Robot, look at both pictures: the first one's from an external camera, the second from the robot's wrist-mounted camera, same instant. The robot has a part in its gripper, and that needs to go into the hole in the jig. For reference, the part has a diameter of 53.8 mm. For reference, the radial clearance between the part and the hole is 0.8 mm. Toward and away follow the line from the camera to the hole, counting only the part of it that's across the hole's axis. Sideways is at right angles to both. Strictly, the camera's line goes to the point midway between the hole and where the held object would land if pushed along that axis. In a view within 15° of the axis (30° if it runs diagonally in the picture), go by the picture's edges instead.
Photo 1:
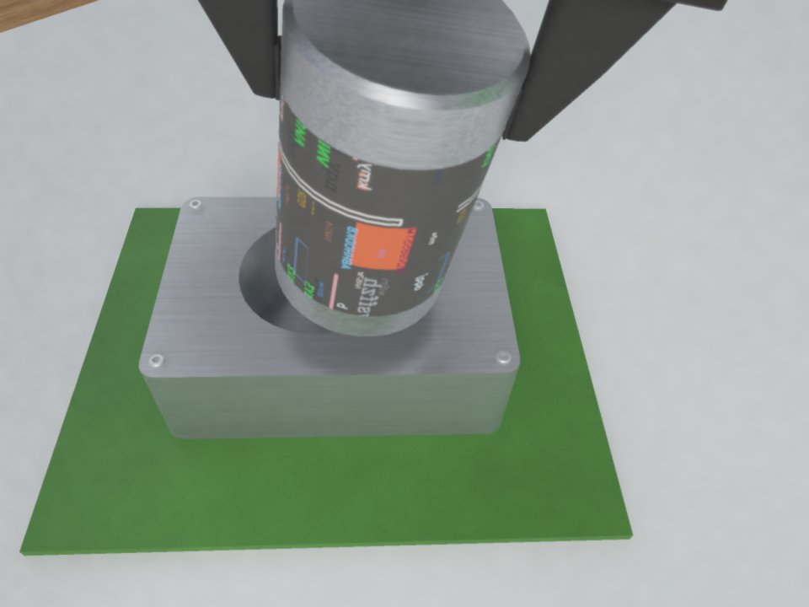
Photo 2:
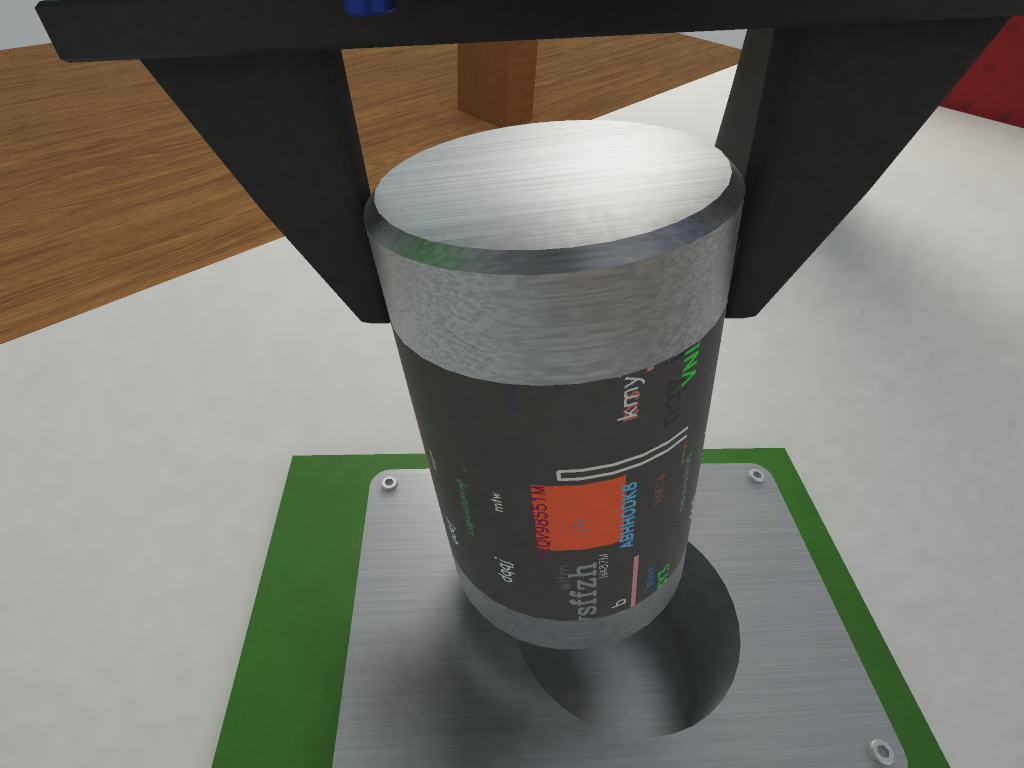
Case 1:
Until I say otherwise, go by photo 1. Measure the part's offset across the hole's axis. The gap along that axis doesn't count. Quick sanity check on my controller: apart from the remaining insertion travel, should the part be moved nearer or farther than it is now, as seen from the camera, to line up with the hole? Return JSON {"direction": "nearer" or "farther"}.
{"direction": "farther"}
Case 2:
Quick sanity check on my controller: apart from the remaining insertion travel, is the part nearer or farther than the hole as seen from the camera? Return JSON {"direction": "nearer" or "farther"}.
{"direction": "nearer"}
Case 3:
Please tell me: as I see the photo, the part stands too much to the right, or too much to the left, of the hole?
Too much to the right
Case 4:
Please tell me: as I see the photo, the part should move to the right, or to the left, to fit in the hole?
To the left
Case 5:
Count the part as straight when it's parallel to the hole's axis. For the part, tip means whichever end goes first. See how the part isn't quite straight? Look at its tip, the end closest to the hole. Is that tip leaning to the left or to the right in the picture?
Left
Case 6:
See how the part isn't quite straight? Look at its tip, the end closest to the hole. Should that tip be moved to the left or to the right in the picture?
Right
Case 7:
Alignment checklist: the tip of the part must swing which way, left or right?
right
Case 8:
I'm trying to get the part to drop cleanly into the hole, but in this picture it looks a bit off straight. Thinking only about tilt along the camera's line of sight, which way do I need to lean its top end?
Away from the camera
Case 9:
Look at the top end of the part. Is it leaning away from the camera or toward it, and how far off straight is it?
Toward the camera, 6.2 degrees
